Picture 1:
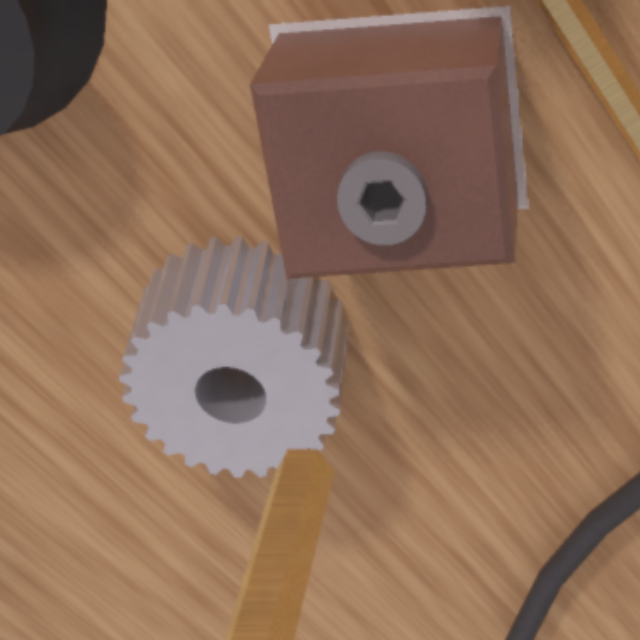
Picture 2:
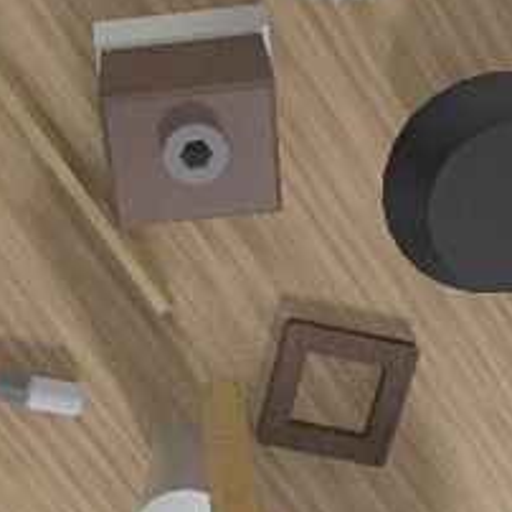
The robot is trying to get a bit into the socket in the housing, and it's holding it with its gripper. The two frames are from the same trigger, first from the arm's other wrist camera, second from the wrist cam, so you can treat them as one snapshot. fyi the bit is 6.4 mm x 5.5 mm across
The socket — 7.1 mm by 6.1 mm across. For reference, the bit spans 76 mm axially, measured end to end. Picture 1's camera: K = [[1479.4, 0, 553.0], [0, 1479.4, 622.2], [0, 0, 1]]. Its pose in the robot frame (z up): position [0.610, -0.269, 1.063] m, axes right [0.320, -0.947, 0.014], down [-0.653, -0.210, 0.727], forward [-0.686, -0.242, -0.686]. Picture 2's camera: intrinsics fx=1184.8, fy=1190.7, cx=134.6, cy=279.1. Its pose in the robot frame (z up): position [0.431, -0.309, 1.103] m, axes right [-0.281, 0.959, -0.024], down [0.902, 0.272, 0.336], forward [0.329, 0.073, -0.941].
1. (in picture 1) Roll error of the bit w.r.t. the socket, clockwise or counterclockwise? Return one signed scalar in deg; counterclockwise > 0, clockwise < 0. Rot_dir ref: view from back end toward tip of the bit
-4
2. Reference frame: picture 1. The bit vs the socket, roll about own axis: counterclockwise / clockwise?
clockwise
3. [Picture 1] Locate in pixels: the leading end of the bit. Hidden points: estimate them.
x=305, y=469
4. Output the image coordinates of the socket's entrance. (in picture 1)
x=381, y=202
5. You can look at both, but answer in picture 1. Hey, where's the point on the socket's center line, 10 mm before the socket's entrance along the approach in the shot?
x=375, y=226
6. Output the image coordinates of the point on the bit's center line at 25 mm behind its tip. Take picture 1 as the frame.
x=270, y=600
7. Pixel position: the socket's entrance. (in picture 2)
x=195, y=154
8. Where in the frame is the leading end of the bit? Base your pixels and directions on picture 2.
x=221, y=388
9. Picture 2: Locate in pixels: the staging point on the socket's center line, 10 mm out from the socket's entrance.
x=197, y=175
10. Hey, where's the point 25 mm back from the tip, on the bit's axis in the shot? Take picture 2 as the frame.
x=233, y=498
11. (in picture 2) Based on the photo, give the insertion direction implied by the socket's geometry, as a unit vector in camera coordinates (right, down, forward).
[0.00, -0.51, 0.86]
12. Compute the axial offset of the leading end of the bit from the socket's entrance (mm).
83.5 mm
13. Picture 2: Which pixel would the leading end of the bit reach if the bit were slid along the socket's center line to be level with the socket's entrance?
x=197, y=157
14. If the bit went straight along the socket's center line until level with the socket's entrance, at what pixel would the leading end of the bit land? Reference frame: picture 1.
x=378, y=199
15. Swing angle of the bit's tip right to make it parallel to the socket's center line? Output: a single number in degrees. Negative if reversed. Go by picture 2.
0
